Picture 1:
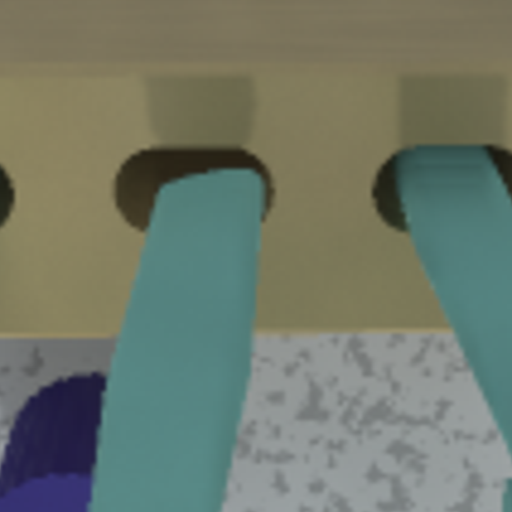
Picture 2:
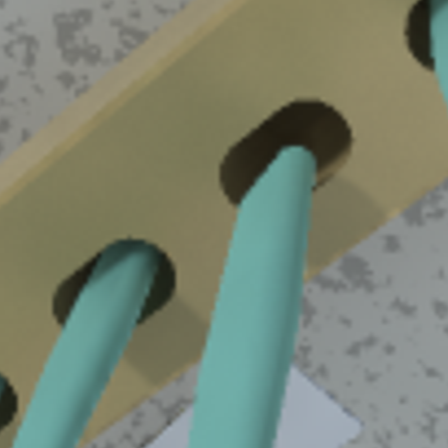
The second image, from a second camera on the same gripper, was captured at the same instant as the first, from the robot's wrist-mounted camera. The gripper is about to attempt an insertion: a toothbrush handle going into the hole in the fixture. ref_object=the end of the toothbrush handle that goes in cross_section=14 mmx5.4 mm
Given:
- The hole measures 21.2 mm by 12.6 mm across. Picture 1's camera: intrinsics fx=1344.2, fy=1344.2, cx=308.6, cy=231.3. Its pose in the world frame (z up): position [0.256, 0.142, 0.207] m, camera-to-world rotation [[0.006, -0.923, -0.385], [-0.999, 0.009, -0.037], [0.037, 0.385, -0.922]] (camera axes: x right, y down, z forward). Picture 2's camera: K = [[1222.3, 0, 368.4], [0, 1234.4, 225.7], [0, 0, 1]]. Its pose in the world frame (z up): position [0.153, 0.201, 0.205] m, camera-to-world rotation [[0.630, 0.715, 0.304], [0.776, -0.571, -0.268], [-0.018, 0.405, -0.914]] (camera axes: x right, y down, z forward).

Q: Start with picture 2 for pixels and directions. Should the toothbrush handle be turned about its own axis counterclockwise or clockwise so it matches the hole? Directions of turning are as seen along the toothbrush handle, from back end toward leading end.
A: Clockwise

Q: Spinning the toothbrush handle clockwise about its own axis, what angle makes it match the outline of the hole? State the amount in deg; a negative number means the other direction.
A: 12

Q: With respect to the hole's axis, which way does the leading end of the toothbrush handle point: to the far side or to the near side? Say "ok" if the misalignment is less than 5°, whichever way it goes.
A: ok

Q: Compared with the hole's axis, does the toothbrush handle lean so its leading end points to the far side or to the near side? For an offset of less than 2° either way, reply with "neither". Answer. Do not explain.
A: neither

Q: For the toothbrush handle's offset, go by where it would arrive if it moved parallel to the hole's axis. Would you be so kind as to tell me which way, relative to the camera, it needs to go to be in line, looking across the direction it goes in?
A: Toward the camera
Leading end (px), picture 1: x=212, y=183
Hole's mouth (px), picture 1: x=194, y=192
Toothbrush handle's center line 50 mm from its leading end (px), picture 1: x=180, y=365
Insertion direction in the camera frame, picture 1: [-0.04, -0.38, 0.92]
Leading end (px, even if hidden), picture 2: x=278, y=177
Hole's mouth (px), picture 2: x=285, y=159
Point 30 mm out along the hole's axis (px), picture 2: x=265, y=248
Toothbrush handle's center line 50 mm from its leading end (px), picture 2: x=249, y=342
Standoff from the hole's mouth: 1 mm
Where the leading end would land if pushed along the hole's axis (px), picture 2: x=279, y=176
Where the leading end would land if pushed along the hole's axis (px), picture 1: x=212, y=182

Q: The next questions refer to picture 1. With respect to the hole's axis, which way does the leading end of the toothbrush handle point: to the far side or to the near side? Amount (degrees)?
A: 0°

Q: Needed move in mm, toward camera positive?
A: -2 mm

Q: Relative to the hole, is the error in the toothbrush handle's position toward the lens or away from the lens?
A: Toward the lens
